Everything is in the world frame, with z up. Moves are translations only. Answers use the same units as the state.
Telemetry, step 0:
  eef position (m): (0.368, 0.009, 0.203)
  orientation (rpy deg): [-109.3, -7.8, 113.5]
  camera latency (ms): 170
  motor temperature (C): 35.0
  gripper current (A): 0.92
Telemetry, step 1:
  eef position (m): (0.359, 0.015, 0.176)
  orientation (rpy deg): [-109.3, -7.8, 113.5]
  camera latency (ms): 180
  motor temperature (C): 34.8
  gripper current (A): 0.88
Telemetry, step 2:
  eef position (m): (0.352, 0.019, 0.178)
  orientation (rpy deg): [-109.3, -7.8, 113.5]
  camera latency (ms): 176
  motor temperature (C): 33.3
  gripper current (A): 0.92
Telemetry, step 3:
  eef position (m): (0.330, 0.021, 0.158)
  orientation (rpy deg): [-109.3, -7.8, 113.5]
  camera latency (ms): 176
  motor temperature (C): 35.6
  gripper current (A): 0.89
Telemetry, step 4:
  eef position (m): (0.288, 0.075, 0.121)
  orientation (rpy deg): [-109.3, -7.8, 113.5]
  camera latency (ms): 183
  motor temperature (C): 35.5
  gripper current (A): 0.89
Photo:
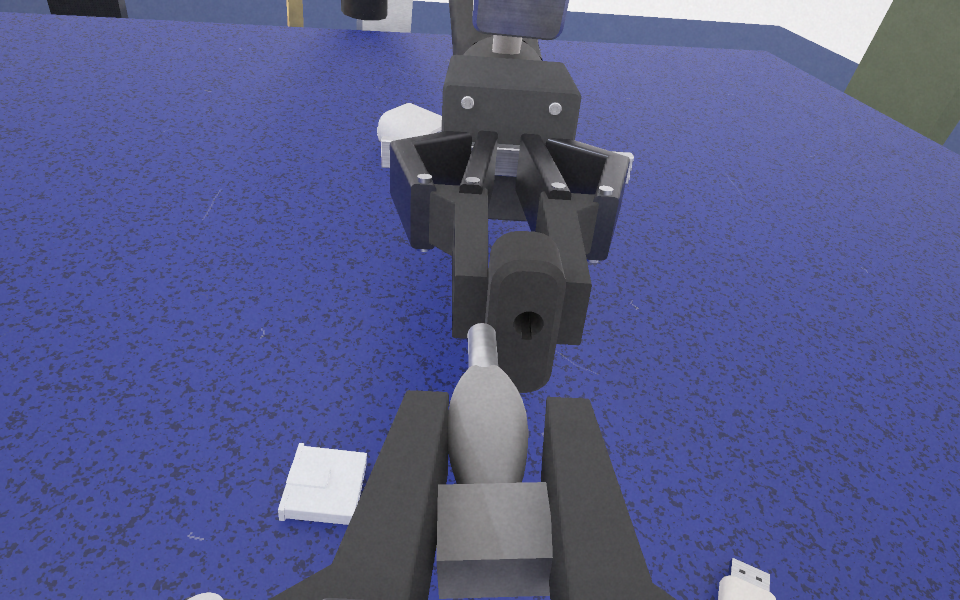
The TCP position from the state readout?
(0.288, 0.075, 0.121)

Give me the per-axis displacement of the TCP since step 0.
(-0.080, 0.066, -0.082)
